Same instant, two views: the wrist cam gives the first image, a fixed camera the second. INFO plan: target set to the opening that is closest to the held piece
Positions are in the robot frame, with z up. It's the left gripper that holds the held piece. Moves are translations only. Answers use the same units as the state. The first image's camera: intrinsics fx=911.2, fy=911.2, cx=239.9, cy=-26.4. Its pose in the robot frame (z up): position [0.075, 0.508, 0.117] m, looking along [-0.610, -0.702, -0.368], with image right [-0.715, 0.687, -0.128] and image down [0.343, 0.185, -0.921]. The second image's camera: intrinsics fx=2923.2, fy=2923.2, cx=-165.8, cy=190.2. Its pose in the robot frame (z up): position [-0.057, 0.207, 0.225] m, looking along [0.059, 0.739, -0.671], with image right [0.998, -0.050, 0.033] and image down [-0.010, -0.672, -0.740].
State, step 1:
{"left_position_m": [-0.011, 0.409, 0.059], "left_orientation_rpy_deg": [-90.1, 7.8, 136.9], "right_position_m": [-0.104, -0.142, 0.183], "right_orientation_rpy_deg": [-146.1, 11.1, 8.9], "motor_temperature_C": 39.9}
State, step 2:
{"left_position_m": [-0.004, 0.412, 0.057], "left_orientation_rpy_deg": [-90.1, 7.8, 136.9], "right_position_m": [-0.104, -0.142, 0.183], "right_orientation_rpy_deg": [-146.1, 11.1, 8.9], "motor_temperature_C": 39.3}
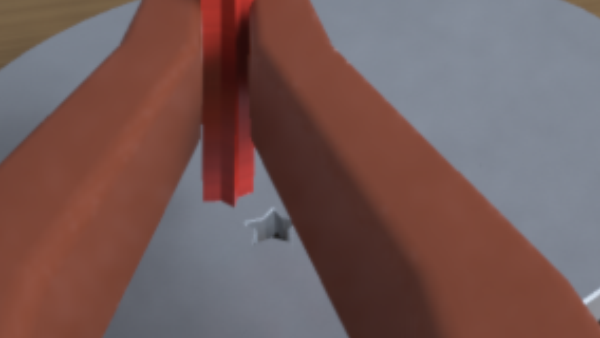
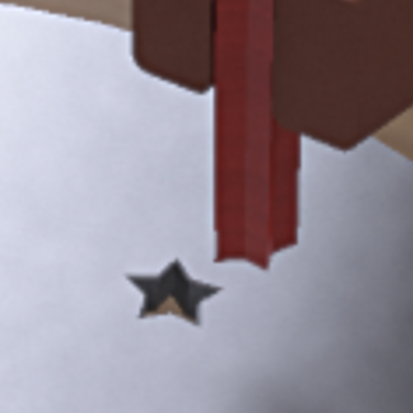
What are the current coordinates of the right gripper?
[-0.104, -0.142, 0.183]
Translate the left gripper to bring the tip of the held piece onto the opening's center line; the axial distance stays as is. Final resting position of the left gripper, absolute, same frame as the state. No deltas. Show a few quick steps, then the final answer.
Now at [-0.004, 0.412, 0.057]
Move by [-0.006, 0.003, 0.000]
x: -0.004 - 0.006 = -0.010
y: 0.412 + 0.003 = 0.415
z: 0.057 + 0.000 = 0.057
Answer: [-0.010, 0.415, 0.057]
